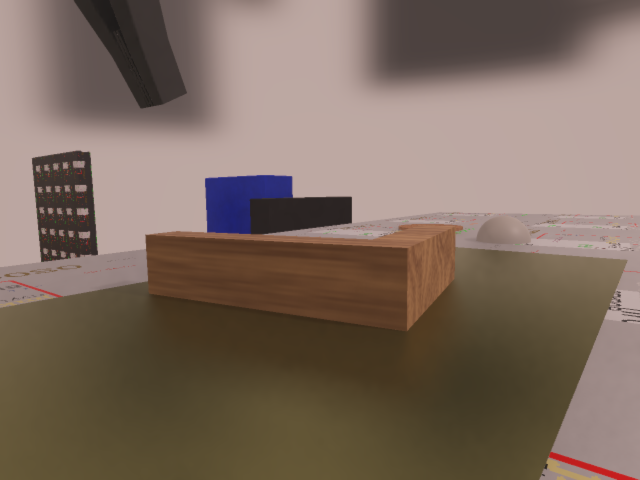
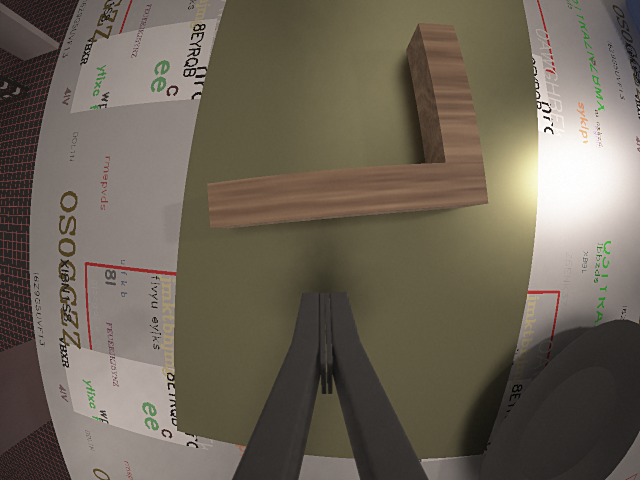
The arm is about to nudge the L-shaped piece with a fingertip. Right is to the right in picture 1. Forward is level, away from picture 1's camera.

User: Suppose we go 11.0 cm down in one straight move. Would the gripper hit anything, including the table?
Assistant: Yes.
